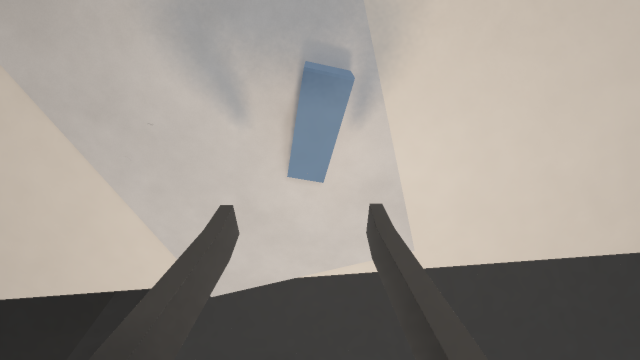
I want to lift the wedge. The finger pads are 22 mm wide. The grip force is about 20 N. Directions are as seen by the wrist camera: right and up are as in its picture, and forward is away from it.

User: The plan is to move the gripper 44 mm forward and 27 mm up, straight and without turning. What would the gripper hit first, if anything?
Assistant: Nothing
